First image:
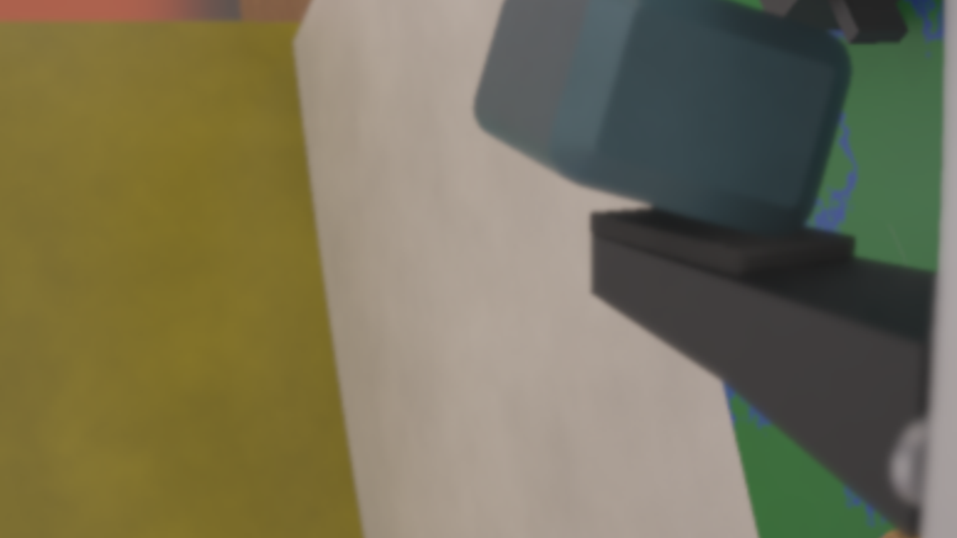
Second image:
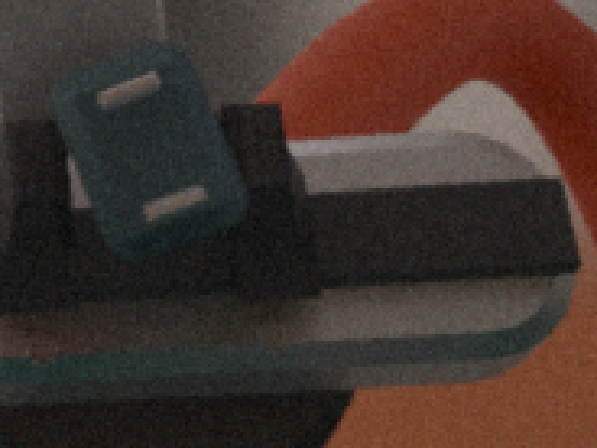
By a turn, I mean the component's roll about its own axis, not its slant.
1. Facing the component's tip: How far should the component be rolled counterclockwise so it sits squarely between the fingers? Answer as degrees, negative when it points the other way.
-17

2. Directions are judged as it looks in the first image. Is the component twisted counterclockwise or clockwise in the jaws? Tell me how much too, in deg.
17 degrees clockwise

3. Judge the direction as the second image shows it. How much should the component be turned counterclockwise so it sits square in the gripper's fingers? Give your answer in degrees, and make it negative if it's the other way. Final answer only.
-17
